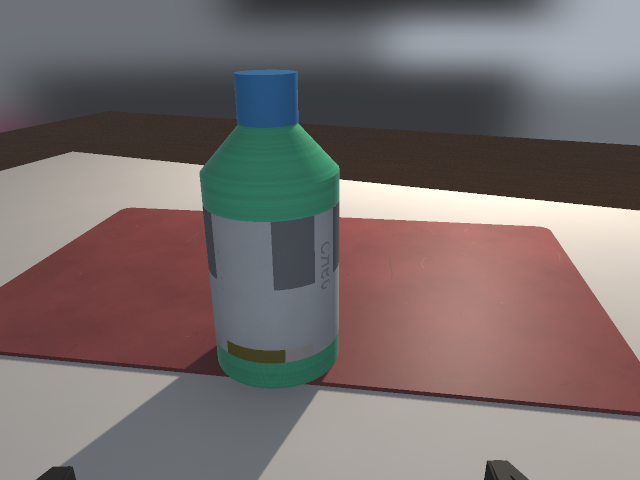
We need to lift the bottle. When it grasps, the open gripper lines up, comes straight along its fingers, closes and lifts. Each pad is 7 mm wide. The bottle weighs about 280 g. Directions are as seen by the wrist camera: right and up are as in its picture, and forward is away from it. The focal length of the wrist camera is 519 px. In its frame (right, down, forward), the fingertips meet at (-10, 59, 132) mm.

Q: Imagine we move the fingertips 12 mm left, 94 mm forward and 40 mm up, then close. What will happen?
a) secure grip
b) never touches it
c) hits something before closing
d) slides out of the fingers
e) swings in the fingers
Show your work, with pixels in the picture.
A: Open fingertips: (149, 286) and (389, 283)
Their height above the table: 61 mm
Way in: clear.
Between the pads: nothing. They close 6 mm short of it.
Answer: b
